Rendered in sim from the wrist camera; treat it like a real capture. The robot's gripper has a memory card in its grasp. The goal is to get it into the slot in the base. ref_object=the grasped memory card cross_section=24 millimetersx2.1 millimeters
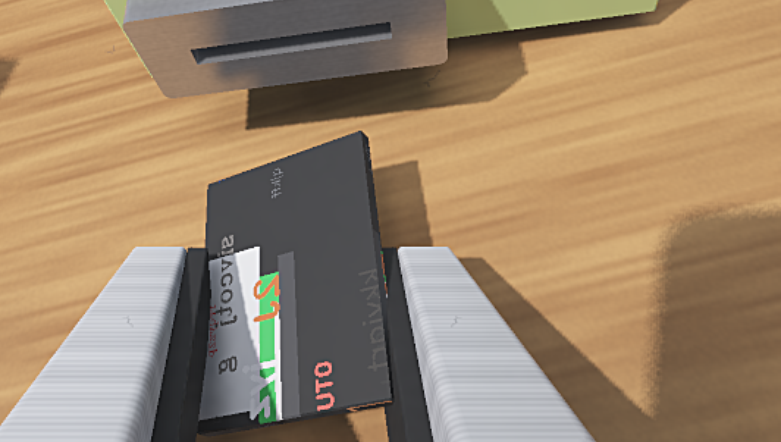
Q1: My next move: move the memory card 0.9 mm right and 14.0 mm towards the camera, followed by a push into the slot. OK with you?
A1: Not yet. Twist the memory card 20 degrees clockwise, as seen from its tail end. Then make that move, and guide it straight in.

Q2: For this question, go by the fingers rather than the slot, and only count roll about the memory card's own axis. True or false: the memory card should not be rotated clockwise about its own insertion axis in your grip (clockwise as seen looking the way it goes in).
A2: False
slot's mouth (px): (290, 44)
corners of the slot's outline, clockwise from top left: (189, 49), (390, 21), (392, 38), (197, 64)
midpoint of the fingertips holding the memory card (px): (292, 278)
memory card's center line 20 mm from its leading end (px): (289, 308)
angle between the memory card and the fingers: 24 degrees
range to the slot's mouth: 8.7 cm
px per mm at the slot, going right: 8.0
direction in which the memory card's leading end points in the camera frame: [-0.03, -0.80, 0.60]
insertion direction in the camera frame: [-0.01, -0.82, 0.57]
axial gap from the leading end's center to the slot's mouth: 8.8 mm
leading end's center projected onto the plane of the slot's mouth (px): (284, 106)
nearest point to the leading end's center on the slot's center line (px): (290, 102)
